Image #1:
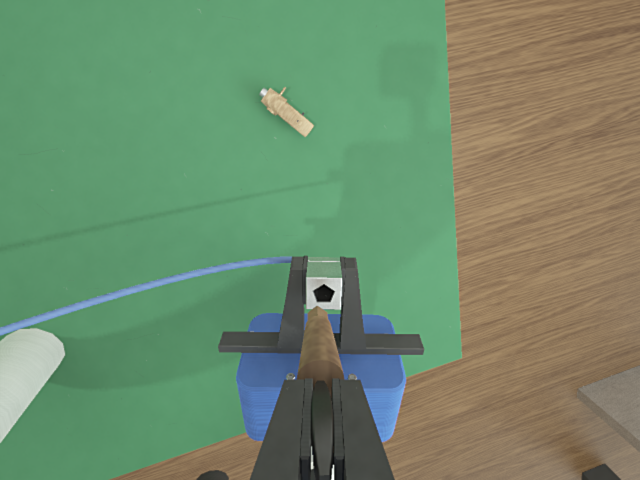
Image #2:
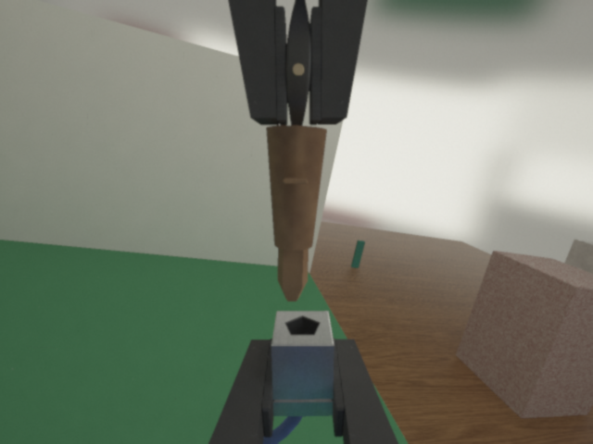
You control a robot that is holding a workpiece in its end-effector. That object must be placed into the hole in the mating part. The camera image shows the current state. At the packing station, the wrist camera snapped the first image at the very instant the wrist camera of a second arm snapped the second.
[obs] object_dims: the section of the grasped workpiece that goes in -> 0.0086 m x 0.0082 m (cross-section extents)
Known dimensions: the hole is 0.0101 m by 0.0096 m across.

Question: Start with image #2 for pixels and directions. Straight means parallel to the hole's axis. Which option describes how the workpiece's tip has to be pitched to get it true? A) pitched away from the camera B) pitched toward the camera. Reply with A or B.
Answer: A
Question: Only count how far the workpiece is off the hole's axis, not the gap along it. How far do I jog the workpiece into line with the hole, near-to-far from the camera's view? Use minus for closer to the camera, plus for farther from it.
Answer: +2 mm
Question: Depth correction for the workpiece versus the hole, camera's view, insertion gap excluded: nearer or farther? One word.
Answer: farther
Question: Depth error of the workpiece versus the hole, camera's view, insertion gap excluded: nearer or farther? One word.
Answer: nearer
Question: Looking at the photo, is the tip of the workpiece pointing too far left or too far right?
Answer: It's pointing too far left.
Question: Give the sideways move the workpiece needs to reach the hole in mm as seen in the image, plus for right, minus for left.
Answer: +3 mm
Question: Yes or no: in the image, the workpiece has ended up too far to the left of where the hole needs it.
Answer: Yes
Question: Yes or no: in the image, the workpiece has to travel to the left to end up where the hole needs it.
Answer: No
